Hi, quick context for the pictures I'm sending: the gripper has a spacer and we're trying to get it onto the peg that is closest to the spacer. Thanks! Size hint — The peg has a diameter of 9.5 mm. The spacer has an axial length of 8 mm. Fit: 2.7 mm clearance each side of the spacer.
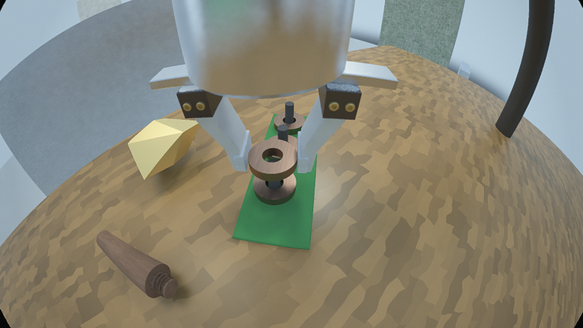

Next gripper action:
It's lined up and straight, so slide it straight on.
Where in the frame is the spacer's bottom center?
(273, 162)
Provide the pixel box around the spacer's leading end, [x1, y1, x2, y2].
[249, 147, 297, 181]
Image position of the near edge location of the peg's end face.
(273, 168)
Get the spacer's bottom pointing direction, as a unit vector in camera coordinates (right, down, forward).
[-0.02, 0.71, 0.71]
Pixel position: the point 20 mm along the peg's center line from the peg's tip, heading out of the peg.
(271, 142)
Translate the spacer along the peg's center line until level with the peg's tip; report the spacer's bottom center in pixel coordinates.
(273, 163)
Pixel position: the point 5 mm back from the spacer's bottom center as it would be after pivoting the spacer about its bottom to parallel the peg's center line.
(272, 158)
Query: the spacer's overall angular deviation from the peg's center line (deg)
0
